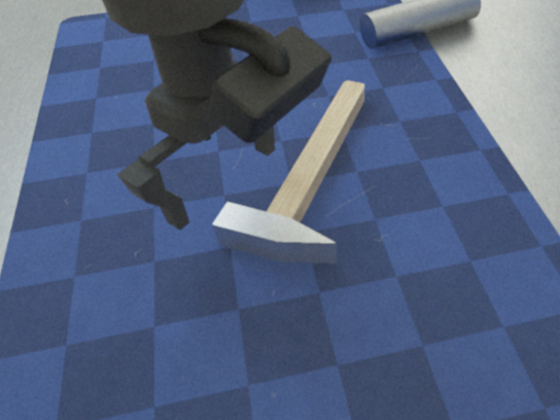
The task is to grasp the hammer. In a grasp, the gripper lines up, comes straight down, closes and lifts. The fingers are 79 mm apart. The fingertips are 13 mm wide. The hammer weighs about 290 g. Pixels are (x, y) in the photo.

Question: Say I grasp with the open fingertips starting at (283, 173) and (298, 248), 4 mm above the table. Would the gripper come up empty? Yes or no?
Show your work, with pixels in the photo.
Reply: Way in: a finger hits the hammer at (288, 233).
Answer: Yes
